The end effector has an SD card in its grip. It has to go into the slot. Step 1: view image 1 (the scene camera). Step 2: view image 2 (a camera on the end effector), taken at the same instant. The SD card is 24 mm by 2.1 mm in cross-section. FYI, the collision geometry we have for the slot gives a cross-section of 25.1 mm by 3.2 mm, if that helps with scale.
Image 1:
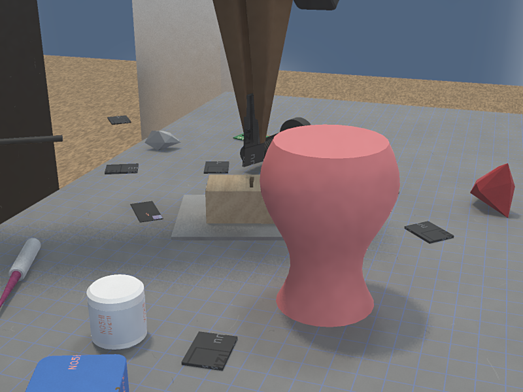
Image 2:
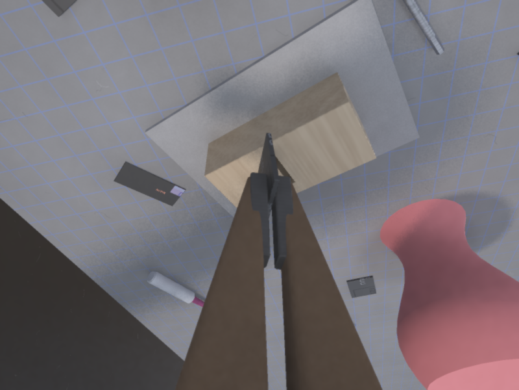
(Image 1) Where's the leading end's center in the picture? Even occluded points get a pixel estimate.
x=252, y=164

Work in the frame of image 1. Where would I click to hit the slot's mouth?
x=251, y=182

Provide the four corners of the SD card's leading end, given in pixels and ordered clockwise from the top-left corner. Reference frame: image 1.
x=242, y=166, x=261, y=160, x=263, y=161, x=244, y=167

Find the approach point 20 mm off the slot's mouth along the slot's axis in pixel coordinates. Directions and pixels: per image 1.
x=251, y=159

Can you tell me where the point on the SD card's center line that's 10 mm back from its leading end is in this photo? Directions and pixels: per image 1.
x=253, y=152

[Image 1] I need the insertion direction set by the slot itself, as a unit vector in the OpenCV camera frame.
[0.00, 0.93, 0.37]

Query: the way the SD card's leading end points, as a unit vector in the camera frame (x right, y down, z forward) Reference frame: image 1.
[-0.06, 0.93, 0.37]

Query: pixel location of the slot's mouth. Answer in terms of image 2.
x=281, y=168

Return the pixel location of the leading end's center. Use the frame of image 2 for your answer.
x=263, y=154

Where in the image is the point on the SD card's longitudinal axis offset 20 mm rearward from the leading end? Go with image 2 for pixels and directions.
x=267, y=182

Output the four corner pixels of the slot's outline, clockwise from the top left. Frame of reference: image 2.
x=266, y=154, x=271, y=151, x=295, y=182, x=290, y=184

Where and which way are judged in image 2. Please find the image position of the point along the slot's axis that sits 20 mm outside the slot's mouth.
x=284, y=196

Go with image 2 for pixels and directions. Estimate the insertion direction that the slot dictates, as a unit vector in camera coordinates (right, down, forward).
[-0.03, -0.71, 0.70]

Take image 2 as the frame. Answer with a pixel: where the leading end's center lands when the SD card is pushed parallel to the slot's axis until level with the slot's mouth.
x=263, y=142

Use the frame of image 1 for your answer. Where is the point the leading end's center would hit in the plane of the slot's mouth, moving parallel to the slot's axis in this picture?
x=253, y=174

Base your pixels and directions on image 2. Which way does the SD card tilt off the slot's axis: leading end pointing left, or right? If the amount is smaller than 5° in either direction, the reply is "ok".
ok

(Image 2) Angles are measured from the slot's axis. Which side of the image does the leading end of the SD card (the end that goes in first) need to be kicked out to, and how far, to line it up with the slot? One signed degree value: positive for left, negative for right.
-3°

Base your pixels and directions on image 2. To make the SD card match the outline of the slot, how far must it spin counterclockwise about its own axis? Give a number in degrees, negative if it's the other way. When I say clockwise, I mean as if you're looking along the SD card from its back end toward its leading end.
42

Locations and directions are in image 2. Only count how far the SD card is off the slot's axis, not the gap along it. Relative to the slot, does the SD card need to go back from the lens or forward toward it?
Back from the lens, 17.7 mm.

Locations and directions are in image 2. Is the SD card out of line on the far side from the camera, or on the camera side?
On the camera side, 17.7 mm.
